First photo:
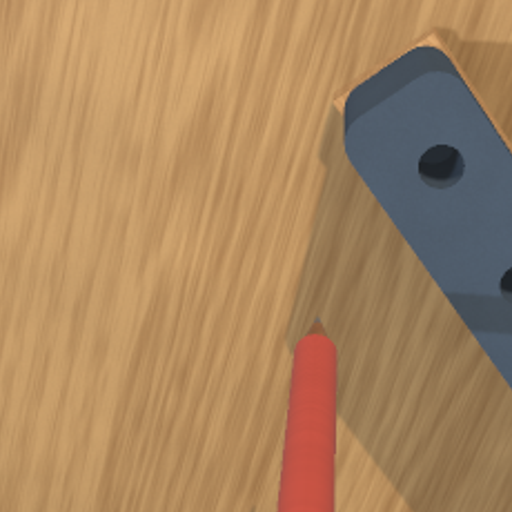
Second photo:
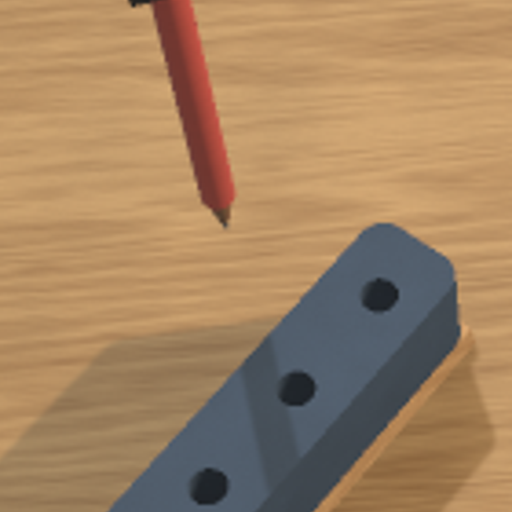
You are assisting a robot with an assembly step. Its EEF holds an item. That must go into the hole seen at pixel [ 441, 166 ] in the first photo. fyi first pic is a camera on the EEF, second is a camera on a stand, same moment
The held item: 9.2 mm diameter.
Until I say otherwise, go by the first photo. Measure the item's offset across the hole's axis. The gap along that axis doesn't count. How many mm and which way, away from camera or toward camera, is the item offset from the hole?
30.3 mm away from the camera.

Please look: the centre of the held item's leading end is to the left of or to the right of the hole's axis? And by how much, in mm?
Left, 31.0 mm

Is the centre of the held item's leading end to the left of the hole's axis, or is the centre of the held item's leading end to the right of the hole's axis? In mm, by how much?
Left, 31.0 mm

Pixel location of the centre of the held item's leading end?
[317, 319]

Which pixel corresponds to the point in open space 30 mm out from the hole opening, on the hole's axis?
[455, 209]

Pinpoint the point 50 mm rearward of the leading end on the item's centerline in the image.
[310, 436]

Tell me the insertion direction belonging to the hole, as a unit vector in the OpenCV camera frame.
[0.07, -0.33, 0.94]

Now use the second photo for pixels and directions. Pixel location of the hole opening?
[379, 295]

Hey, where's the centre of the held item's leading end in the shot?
[226, 227]

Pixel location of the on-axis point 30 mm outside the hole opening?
[371, 240]

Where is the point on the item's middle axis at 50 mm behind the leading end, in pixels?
[201, 127]

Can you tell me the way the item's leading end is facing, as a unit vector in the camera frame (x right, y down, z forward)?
[-0.08, 0.50, 0.86]

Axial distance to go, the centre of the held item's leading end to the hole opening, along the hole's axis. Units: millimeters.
10.1 mm

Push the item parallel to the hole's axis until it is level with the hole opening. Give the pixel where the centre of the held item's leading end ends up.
[230, 246]

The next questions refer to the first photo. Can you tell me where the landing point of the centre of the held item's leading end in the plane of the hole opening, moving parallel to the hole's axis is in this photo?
[318, 301]
